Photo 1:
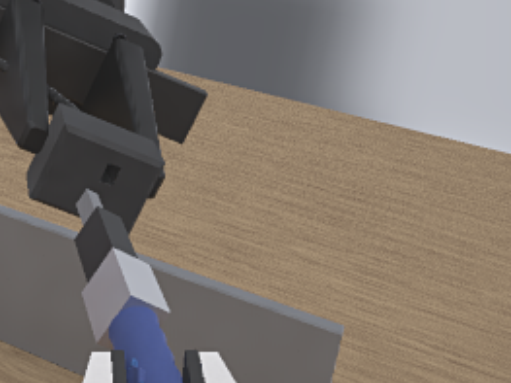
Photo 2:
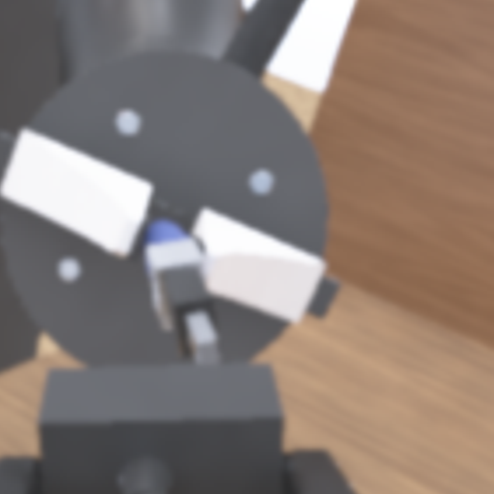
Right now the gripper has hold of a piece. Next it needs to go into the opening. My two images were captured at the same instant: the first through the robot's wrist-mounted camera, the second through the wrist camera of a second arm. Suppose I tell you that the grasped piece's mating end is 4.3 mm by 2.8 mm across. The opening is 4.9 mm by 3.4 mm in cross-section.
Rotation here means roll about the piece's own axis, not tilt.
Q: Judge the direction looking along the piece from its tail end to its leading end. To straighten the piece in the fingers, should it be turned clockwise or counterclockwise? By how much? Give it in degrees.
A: counterclockwise, 32°
